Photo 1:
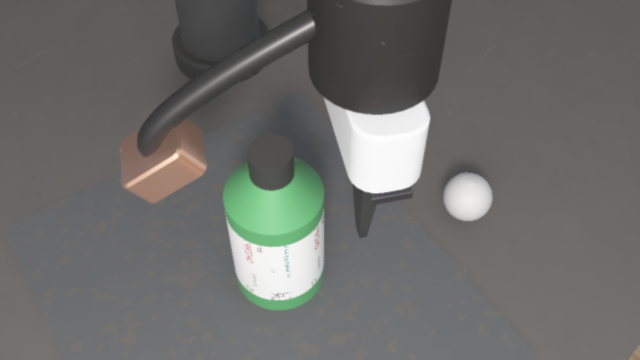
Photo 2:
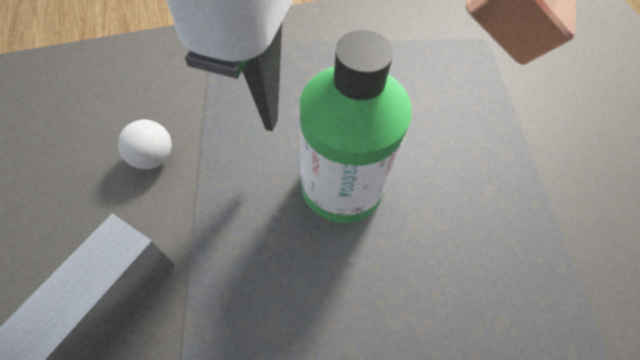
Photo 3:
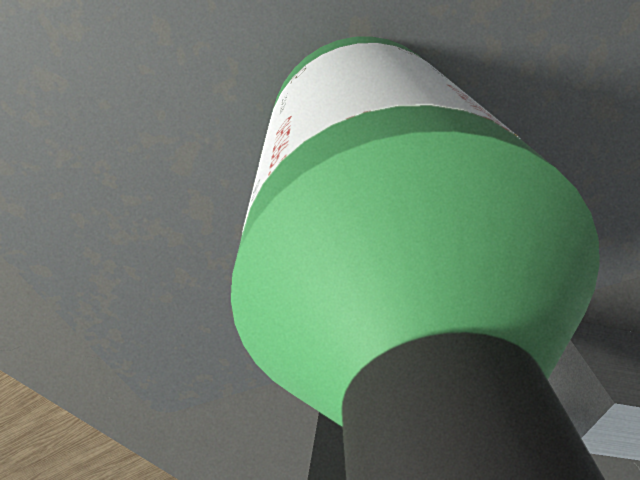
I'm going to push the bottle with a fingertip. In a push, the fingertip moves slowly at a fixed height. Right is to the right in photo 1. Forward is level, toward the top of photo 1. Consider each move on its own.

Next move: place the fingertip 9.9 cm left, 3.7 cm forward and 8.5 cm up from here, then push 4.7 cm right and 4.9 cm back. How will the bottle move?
It starts to tip over.

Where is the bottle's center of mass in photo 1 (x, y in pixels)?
(276, 228)

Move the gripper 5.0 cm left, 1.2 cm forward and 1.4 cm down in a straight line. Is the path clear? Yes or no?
No

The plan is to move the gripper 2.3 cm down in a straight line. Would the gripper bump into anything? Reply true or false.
false

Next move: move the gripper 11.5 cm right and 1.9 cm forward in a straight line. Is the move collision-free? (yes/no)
yes
